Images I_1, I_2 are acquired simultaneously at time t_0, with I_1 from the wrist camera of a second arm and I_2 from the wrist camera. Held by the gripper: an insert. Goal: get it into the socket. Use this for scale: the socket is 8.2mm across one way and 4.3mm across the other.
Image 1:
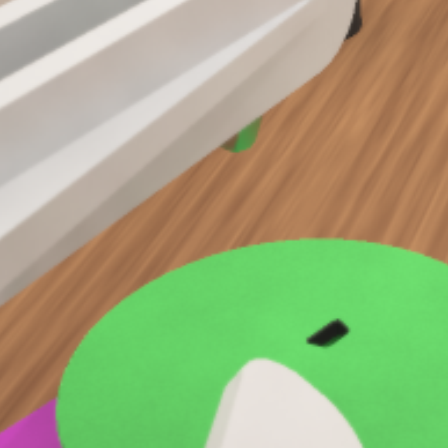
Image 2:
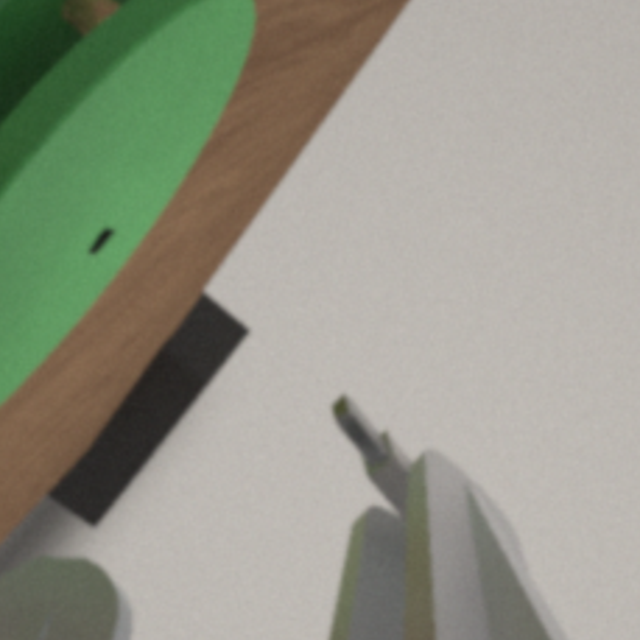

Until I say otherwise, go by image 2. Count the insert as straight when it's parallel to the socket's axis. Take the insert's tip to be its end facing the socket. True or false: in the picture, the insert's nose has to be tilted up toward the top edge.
False
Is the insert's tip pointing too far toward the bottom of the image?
No
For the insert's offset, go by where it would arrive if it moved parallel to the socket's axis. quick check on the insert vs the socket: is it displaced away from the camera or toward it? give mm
toward the camera, 12.3 mm
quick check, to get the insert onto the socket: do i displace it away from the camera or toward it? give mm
away from the camera, 12.3 mm
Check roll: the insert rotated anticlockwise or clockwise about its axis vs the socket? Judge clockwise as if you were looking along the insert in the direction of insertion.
Anticlockwise
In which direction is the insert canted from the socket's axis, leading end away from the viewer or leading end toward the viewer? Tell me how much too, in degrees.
Toward, 19°
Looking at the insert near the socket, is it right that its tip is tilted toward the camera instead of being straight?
Yes
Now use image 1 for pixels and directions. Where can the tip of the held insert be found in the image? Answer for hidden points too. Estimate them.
[235, 146]
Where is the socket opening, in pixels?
[329, 334]
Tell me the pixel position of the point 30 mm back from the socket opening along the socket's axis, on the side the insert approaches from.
[317, 195]
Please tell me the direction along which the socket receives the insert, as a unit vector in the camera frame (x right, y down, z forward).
[0.04, 0.79, 0.61]
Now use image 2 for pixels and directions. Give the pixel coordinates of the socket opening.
[100, 241]
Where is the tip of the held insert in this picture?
[339, 406]
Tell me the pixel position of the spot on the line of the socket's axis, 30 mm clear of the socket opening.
[256, 368]
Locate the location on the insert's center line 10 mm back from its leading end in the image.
[375, 451]
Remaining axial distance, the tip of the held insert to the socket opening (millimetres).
42.9 mm
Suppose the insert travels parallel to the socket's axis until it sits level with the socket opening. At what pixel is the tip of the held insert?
[102, 211]
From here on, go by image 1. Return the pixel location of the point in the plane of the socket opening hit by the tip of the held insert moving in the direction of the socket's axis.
[264, 355]
